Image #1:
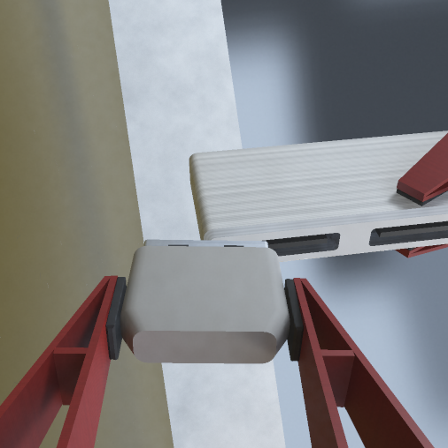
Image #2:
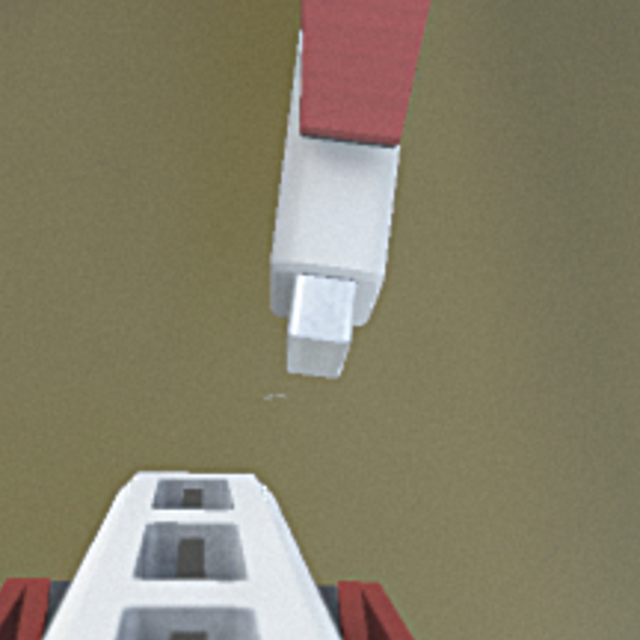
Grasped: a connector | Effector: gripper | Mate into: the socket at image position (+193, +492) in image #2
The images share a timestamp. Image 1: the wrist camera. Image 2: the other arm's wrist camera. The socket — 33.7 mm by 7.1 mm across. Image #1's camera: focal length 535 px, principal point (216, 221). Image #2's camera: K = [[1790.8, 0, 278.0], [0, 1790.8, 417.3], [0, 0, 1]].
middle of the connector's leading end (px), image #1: (206, 249)
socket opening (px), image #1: (286, 246)
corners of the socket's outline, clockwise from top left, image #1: (232, 243), (340, 232), (338, 249), (232, 261)
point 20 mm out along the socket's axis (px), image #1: (303, 292)
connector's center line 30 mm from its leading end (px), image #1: (205, 325)
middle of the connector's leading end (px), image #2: (315, 358)
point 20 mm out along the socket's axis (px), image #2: (196, 278)
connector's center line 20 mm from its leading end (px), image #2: (337, 178)
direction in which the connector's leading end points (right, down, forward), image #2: [-0.12, 0.99, -0.09]
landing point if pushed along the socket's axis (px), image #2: (312, 473)
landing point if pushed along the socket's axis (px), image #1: (200, 222)

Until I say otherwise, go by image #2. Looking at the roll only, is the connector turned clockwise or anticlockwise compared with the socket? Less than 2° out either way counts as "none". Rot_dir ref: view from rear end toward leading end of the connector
clockwise

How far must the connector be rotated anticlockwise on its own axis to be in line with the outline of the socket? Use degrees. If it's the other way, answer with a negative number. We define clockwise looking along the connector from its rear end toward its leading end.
2.9

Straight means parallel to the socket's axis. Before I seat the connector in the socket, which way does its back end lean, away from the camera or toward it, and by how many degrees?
Away from the camera, by 7.4 degrees.

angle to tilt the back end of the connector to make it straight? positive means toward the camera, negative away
+7.4°

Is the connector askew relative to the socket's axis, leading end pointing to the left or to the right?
left

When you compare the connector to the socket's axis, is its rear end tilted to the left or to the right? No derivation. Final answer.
right

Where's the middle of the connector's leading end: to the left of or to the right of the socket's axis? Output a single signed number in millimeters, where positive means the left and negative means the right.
-12.0

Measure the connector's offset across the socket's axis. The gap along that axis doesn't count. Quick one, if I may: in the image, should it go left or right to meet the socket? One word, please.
left

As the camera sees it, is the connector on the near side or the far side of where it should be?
the far side

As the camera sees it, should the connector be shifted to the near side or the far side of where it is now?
the near side

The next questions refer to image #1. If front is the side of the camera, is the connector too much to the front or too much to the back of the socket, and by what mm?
Too much to the front, 18.4 mm.
